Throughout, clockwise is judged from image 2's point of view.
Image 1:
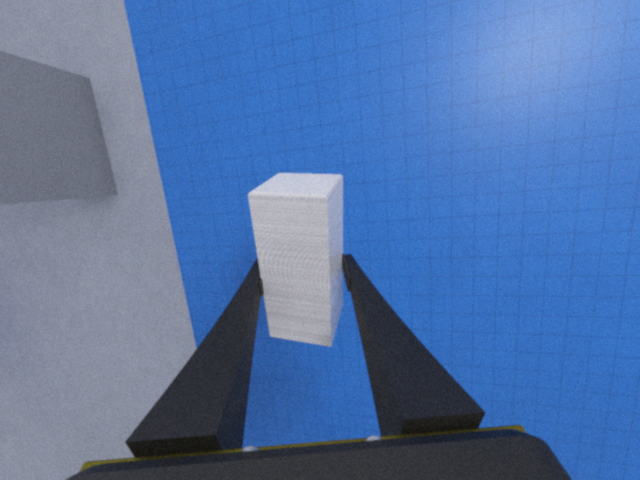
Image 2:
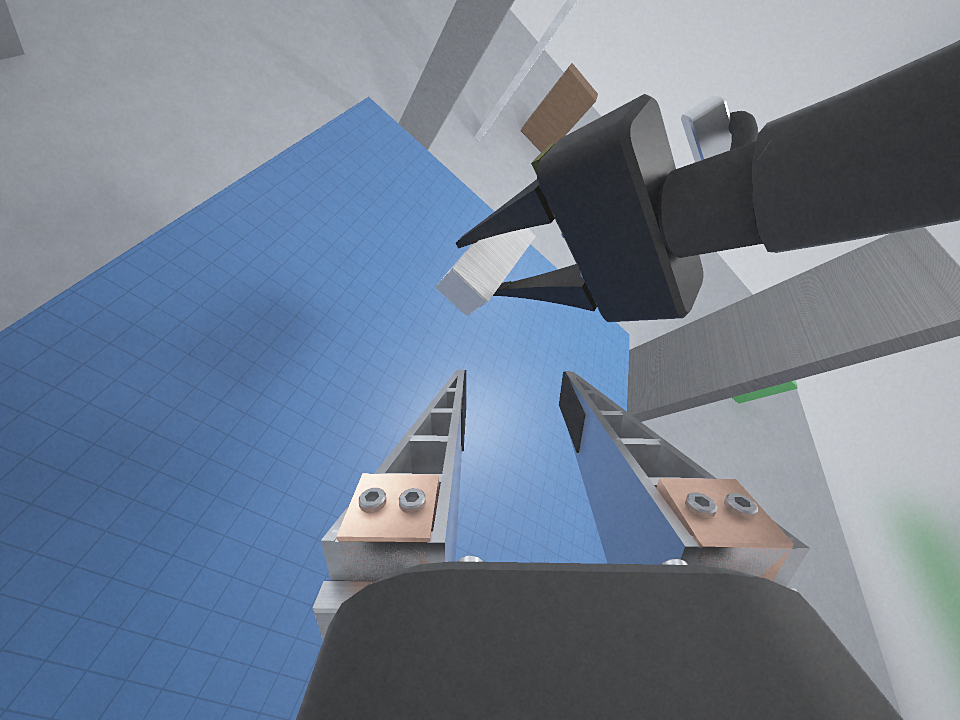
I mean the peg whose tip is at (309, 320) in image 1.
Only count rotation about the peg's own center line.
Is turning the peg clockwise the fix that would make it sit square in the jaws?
Yes
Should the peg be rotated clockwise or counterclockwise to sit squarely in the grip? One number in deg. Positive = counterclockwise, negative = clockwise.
-18.3
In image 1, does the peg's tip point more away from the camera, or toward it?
Away
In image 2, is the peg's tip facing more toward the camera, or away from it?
Toward
